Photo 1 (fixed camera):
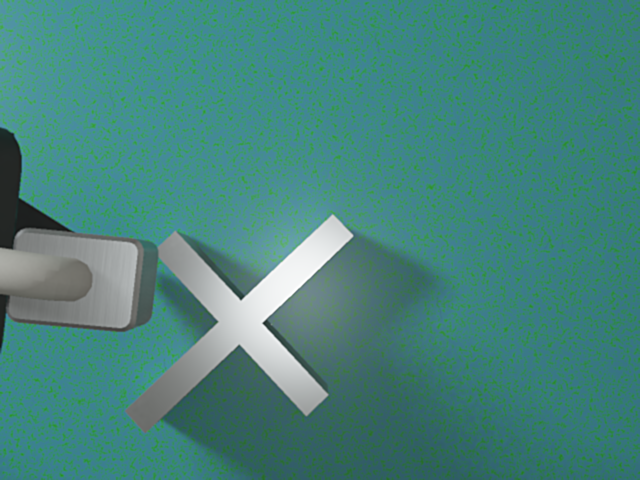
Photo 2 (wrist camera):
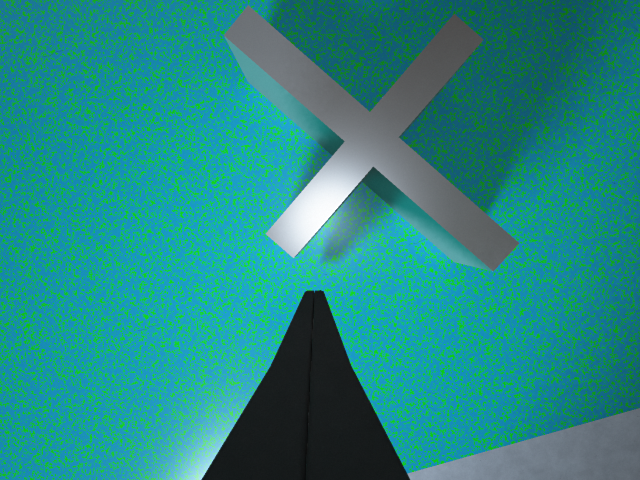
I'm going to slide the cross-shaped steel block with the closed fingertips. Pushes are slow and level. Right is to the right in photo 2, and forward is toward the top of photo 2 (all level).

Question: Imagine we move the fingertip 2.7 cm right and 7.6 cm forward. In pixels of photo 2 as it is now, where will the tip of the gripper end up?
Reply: (368, 141)

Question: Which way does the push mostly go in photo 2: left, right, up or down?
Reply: up

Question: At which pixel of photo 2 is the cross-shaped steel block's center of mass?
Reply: (365, 151)

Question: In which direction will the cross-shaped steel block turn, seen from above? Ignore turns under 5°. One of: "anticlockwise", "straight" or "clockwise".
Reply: straight

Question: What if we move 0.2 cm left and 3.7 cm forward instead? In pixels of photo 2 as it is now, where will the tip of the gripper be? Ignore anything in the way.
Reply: (311, 220)
